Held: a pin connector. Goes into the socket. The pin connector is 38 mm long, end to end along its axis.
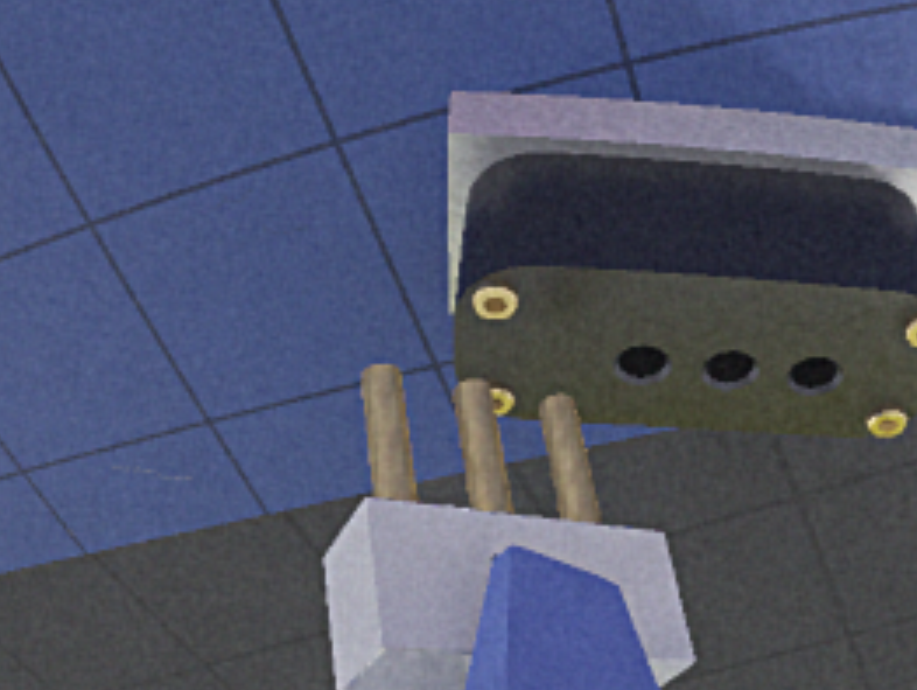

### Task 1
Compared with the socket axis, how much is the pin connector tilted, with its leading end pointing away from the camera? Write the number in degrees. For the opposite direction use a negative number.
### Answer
-6.3
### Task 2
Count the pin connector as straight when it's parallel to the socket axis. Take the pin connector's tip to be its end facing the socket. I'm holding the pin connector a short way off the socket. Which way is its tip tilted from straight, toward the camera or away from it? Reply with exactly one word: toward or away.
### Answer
toward
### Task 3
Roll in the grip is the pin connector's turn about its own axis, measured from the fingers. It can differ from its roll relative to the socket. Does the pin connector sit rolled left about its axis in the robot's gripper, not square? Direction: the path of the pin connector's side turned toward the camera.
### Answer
yes
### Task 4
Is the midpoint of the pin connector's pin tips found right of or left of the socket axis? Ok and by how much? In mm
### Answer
left, 33.2 mm
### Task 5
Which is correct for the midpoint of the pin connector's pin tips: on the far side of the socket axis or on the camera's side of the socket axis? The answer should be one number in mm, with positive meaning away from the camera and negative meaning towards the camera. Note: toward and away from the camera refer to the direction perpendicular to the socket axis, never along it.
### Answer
-11.1
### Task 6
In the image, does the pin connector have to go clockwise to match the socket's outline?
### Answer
No.
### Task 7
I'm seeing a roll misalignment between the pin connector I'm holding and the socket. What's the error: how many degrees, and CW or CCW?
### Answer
25.7° CW
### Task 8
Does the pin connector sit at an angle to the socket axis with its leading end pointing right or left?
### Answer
left
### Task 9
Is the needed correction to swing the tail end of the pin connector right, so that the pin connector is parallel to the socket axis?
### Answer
no
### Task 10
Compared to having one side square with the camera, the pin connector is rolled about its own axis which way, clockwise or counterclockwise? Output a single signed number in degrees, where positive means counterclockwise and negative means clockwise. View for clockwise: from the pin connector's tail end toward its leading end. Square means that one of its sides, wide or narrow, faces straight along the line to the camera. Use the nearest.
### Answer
-31.3
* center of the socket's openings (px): (729, 370)
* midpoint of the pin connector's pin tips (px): (472, 390)
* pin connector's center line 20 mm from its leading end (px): (496, 533)
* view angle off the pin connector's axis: 54.7°
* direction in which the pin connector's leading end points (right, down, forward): [-0.18, -0.86, 0.48]
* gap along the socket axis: 12.6 mm
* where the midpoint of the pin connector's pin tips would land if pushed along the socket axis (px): (478, 317)
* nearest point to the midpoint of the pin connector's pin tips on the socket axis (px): (737, 443)
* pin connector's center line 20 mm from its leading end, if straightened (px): (461, 526)
